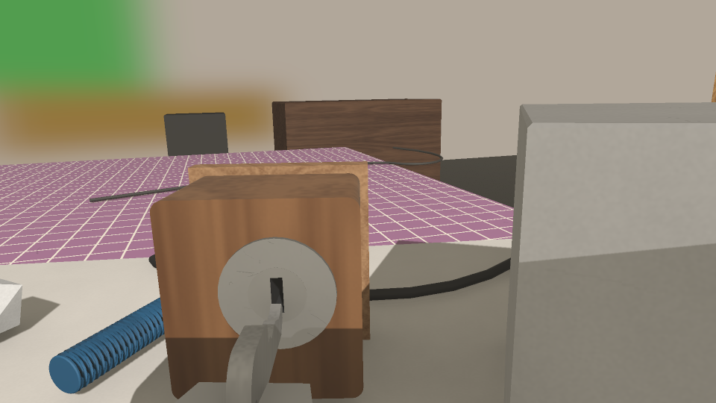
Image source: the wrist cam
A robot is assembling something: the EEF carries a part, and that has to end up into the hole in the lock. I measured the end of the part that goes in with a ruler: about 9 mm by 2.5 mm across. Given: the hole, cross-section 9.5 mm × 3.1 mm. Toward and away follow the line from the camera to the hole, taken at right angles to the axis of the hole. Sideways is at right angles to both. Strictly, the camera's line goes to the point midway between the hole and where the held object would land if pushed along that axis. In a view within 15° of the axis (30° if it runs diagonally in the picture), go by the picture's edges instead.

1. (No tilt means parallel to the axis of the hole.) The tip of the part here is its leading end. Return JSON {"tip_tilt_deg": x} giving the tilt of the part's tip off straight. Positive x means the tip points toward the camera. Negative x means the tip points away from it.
{"tip_tilt_deg": -9}
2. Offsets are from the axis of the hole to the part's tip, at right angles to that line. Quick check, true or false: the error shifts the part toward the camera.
False
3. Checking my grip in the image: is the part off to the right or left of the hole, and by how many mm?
Right, 1.6 mm
